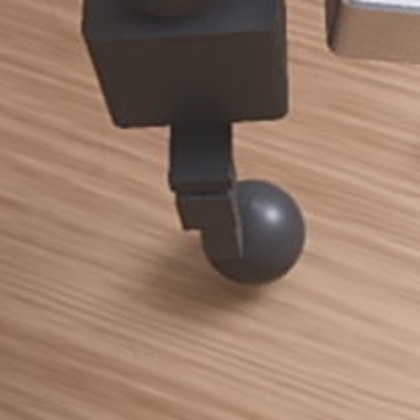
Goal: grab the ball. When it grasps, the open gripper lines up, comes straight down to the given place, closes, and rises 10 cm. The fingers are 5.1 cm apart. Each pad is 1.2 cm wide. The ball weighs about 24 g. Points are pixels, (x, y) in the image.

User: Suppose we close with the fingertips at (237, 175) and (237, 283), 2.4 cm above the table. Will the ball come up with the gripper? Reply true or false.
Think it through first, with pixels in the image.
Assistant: Way in: clear.
The fingers overlap it by 1.8 cm from their tips.
Width at the pads: 4.1 cm
Once gripped, the pads press on it about 10° from head-on.
Weight: about 24 g
Center of mass: (252, 232), 0.6 cm horizontally from the middle of where it's gripped
The pads can hold that.
Answer: true
